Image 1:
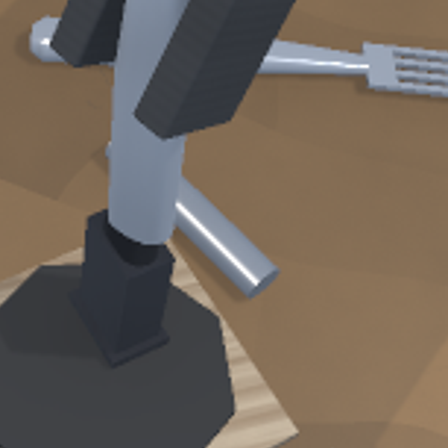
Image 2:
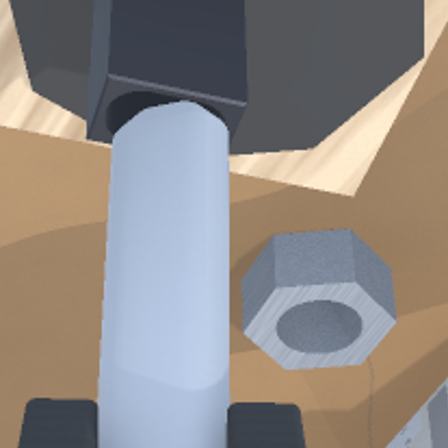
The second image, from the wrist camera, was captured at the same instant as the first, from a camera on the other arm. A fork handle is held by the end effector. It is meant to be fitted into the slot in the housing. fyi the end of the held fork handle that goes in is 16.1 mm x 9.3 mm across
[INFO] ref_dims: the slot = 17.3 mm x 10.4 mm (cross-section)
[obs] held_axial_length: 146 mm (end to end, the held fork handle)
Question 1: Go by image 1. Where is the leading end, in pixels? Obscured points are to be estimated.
[139, 231]
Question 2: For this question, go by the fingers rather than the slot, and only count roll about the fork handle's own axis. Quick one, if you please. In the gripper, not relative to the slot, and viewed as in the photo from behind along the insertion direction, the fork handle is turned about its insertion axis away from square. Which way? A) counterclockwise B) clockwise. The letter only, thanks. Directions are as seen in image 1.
A
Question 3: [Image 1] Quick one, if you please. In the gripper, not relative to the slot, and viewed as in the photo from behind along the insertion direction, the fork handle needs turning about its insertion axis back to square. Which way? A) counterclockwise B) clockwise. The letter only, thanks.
B
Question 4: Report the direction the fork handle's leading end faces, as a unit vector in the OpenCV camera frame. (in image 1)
[0.00, 0.50, 0.87]
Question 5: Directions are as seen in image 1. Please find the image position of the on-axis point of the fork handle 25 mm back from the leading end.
[145, 168]
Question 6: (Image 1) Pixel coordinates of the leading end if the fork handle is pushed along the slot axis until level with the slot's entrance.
[139, 233]
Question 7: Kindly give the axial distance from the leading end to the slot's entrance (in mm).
1
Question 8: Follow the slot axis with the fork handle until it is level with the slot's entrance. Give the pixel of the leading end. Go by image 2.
[170, 112]
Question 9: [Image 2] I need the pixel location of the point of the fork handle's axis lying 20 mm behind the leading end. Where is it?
[167, 231]
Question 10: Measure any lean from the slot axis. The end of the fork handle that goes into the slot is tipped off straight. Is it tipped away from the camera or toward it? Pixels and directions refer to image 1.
away
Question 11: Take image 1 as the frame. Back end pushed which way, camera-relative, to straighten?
Away from the camera.
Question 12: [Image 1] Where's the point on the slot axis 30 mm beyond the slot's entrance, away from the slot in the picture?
[142, 157]
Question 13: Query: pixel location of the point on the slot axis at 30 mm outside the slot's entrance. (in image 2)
[163, 290]
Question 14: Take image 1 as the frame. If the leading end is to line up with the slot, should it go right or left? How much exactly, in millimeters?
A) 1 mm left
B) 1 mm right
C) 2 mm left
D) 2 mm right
C
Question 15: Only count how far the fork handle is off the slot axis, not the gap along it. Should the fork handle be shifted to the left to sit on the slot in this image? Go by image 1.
Yes
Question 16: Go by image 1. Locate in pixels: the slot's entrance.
[131, 236]
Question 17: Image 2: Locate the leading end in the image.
[170, 118]
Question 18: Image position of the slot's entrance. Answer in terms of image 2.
[165, 123]
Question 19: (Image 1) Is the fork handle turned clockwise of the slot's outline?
No.
